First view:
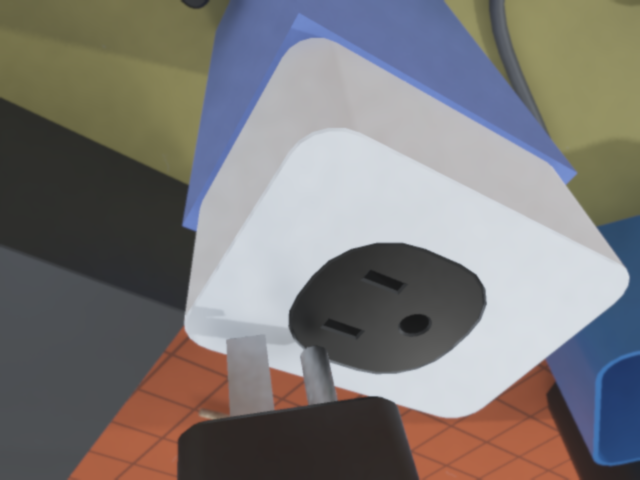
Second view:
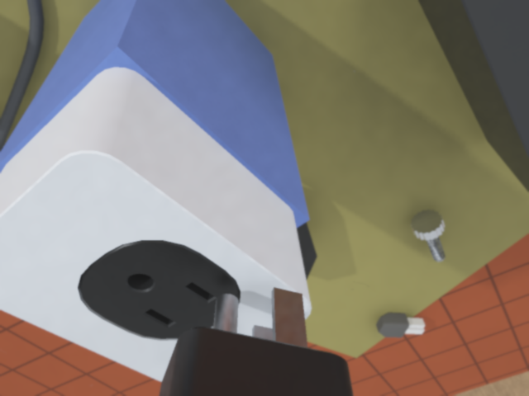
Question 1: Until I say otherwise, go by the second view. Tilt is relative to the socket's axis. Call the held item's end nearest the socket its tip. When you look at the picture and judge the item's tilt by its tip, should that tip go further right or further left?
The tip should go further left.
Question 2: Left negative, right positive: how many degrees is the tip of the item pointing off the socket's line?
4.2°
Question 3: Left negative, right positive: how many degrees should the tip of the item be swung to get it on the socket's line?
-4.2°
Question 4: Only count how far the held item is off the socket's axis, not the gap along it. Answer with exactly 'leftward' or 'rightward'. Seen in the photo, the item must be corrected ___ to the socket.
leftward
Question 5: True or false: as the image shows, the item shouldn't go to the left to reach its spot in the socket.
False
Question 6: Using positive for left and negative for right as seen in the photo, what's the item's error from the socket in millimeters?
-19.6 mm
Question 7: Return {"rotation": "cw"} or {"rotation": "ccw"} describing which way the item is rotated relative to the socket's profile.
{"rotation": "ccw"}
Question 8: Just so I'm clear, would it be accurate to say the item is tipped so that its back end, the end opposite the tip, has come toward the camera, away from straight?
Yes
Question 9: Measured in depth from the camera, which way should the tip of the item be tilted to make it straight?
Toward the camera
